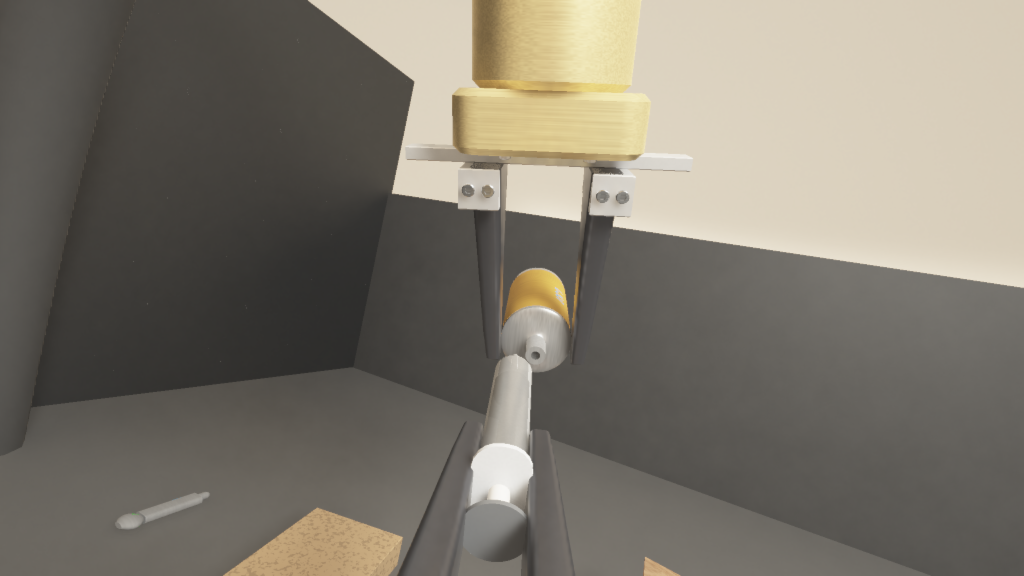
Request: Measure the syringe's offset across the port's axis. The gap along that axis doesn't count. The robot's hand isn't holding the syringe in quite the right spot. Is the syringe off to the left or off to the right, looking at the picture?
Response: It's off to the left.
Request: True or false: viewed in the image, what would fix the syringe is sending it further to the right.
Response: True
